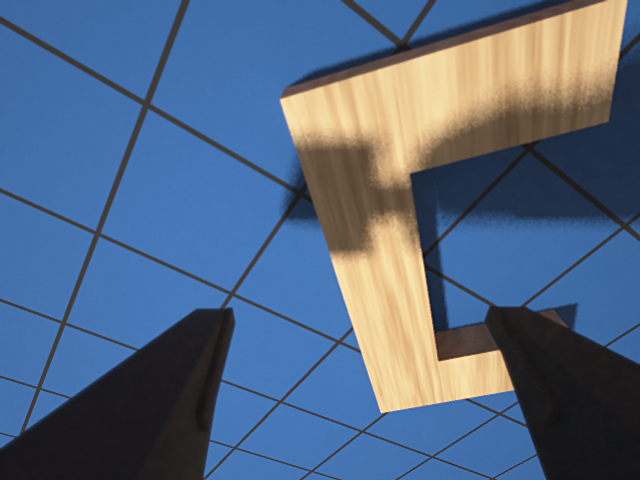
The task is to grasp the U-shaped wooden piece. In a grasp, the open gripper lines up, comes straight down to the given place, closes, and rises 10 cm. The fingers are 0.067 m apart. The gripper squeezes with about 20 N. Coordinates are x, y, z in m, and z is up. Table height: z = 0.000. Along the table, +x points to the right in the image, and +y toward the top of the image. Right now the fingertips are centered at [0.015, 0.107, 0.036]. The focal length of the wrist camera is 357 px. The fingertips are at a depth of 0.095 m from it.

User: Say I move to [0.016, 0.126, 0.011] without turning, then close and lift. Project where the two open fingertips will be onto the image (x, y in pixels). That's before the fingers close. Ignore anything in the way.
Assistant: [245, 207] and [469, 206]

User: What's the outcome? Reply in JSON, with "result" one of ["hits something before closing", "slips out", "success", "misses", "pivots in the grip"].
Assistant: {"result": "success"}
